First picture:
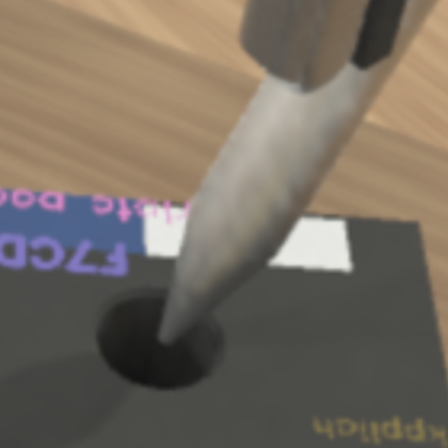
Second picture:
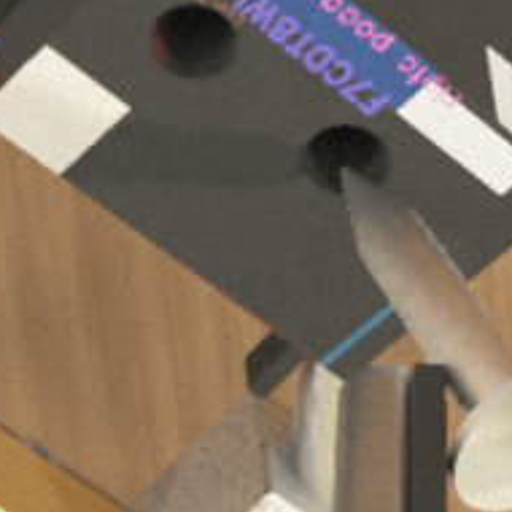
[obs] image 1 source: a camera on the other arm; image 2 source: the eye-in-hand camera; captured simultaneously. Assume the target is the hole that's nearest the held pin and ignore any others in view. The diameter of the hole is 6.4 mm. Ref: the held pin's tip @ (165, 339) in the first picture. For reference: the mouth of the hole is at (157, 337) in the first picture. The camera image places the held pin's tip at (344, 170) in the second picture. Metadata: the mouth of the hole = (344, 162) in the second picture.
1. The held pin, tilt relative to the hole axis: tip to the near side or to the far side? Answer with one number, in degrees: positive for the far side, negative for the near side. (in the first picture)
-17
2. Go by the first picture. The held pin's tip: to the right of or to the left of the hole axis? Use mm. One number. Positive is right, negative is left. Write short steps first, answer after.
Tip at (165, 339), hole at (157, 337)
Gap along the axis ≈ 0.3 mm
Pushed straight in, it lands at (164, 343)
Its miss has a component of 7.7 px right
Scale that way ≈ 19.47 px/mm
Offset = 7.7 / 19.47 = 0.4 mm
Answer: 0.4
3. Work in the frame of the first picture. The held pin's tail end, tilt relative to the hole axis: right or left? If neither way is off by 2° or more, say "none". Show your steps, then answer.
Tip at (165, 339)
10 mm back along its center line: (257, 190)
If it were straight, that would be at (192, 204)
The difference has a component of 61.2 px right
At about 20.47 px/mm, that's 61.2 / 20.47 = 3.0 mm
Its tail end leans asin(3.0 / 10) = 17° that way, so its tip points left
Answer: Right
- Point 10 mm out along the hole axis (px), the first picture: (184, 203)
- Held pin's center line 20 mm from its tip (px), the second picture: (470, 352)
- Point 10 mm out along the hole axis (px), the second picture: (347, 247)
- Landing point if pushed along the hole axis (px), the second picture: (344, 167)
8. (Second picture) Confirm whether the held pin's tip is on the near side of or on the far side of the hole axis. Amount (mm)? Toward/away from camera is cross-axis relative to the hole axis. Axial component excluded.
Far side, 0.5 mm
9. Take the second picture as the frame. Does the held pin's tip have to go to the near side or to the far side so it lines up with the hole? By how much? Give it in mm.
Near side, 0.5 mm
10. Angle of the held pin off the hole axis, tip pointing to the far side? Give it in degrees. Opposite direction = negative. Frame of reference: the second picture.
-6
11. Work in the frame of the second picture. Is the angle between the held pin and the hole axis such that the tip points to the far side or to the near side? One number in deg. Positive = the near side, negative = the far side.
6
